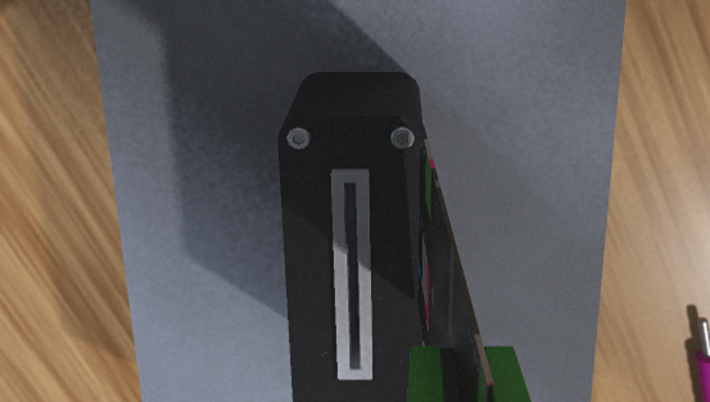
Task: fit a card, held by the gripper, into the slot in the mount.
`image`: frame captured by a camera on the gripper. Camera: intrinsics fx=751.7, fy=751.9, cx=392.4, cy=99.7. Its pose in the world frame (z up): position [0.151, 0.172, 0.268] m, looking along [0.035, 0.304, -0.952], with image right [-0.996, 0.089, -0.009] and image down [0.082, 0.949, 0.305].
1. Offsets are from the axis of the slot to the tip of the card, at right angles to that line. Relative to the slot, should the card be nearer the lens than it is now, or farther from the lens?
Farther
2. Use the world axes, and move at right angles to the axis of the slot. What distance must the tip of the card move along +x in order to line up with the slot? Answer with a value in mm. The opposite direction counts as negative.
19.3
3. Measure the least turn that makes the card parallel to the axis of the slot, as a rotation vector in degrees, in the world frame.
[5, 4, 0]
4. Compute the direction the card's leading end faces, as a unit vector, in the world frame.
[0.07, -0.09, -0.99]
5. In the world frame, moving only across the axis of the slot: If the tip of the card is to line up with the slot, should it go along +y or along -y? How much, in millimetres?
17.1 mm +y
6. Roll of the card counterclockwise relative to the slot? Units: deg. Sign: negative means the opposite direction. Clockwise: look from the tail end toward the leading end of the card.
0.0
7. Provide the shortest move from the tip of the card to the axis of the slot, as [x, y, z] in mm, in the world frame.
[19.3, 17.1, 0.0]
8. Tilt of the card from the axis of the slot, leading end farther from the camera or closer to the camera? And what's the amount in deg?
4.5 deg closer
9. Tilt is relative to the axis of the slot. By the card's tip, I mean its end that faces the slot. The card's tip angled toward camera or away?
toward
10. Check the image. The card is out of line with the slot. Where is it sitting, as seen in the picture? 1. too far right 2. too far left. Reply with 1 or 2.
1
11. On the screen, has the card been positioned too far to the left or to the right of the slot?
It has been positioned too far to the right.
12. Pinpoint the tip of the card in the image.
[420, 221]
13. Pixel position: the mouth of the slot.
[352, 280]
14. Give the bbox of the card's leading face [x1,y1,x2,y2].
[418, 129, 423, 303]
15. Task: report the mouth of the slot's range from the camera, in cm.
20.5 cm
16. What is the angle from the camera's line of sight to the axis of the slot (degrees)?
31.4
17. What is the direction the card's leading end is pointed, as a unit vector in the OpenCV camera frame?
[-0.07, -0.38, 0.92]
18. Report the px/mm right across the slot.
3.8
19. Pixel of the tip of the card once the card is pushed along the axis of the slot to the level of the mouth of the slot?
[420, 216]
